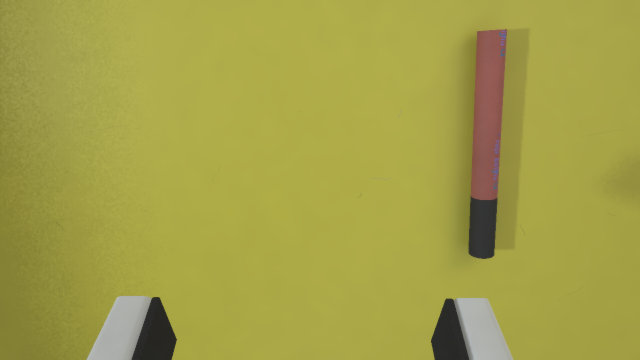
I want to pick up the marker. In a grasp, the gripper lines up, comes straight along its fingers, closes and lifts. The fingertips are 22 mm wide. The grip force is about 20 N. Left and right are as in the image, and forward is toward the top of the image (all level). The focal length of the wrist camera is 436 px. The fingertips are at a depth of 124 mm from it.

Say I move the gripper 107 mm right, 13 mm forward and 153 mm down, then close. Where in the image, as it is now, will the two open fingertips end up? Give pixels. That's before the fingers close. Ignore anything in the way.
[424, 152] and [548, 153]

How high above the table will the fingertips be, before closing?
10 mm

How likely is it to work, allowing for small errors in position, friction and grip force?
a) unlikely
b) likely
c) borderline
b

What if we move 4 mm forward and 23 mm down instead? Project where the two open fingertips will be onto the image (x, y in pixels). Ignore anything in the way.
[191, 267] and [419, 269]

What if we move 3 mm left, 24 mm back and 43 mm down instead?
[202, 306] and [395, 307]
